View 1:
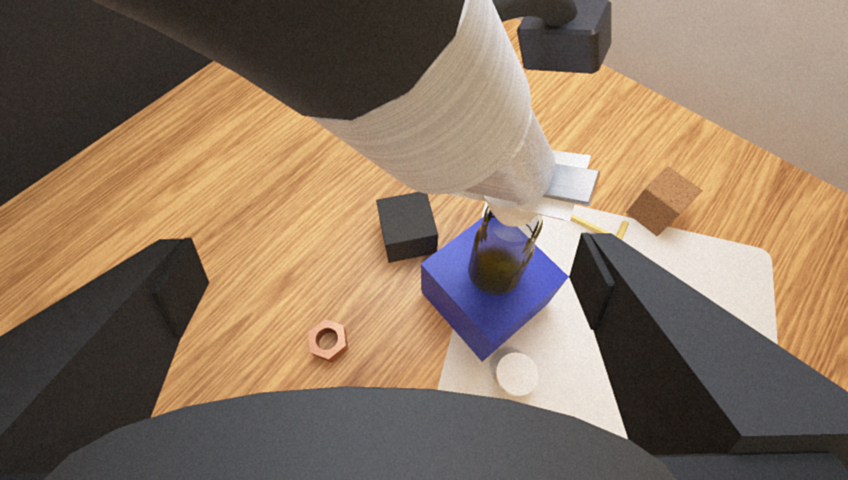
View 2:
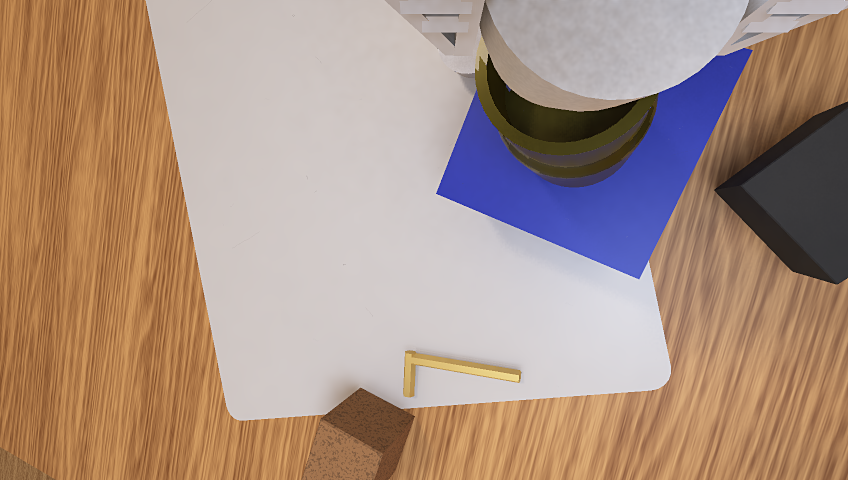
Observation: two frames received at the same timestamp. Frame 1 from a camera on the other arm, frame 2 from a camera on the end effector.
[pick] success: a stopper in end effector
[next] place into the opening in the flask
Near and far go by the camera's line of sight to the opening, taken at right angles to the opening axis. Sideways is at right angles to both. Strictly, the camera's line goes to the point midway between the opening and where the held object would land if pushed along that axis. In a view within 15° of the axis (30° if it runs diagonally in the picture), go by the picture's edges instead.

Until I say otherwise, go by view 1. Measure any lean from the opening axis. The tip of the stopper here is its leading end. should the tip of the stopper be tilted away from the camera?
yes
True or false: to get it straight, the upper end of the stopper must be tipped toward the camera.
True
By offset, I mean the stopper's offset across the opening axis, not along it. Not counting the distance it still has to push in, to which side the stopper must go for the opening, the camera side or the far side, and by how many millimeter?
To the far side, 1 mm.
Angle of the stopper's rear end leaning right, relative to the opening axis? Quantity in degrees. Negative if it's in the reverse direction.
-19
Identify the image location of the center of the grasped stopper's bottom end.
(516, 209)
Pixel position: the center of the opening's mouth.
(513, 219)
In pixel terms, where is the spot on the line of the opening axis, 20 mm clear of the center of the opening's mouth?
(518, 203)
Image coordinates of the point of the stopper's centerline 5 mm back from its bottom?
(515, 204)
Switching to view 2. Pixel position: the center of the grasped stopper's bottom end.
(562, 30)
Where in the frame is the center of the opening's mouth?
(565, 61)
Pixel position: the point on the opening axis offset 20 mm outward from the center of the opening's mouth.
(560, 25)
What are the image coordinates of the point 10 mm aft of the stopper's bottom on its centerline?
(581, 6)
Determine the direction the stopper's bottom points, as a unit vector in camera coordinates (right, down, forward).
[0.00, -0.07, 1.00]
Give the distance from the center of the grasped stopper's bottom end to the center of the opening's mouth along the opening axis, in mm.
15 mm
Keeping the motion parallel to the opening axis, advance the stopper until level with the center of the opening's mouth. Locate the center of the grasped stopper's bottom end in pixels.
(566, 56)
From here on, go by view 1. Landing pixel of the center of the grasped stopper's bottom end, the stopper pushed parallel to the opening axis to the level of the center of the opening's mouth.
(512, 220)
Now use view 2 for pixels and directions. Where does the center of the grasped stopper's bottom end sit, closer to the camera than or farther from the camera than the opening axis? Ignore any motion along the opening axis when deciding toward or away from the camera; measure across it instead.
Farther
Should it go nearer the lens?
Yes
